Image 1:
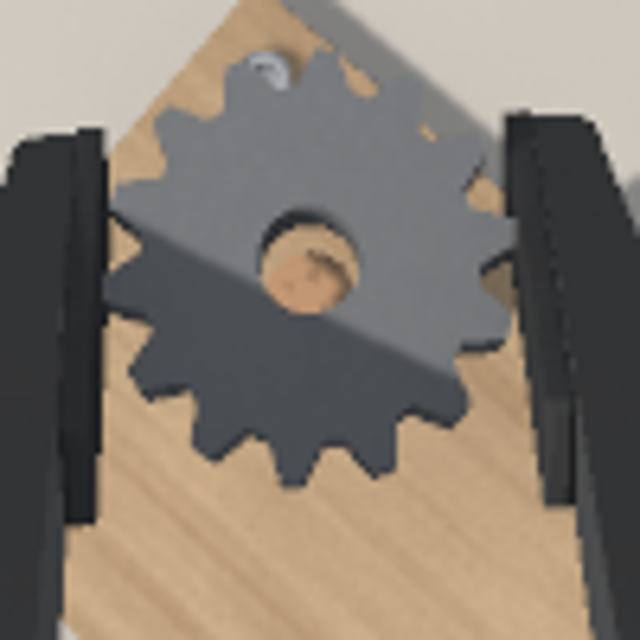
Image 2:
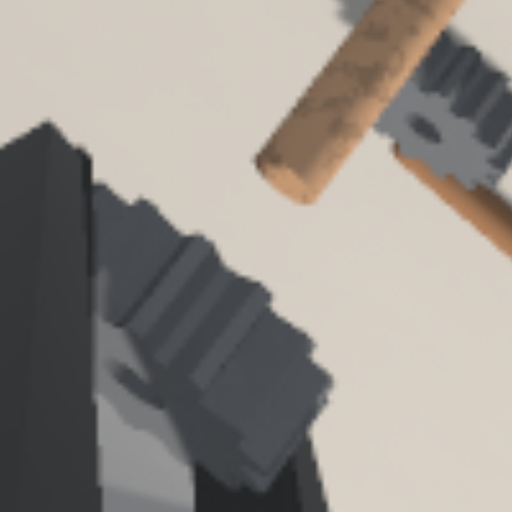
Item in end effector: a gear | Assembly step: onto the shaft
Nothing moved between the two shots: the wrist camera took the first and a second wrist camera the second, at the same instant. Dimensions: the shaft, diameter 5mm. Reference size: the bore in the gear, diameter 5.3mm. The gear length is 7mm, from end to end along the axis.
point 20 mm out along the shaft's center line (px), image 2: [105, 417]
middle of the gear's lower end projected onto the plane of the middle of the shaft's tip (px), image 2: [284, 180]
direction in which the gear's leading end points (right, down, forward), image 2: [0.61, -0.67, 0.43]
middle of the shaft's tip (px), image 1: [310, 296]
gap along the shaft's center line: 9.8 mm
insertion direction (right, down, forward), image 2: [0.61, -0.67, 0.43]
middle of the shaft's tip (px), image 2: [284, 180]
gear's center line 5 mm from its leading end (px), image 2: [153, 352]
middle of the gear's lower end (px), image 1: [309, 276]
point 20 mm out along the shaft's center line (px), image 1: [308, 253]

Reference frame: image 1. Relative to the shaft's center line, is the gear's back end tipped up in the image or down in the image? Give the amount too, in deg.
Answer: 0°
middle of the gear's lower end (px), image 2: [199, 292]
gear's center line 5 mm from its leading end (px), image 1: [309, 265]
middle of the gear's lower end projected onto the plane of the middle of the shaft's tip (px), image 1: [310, 296]
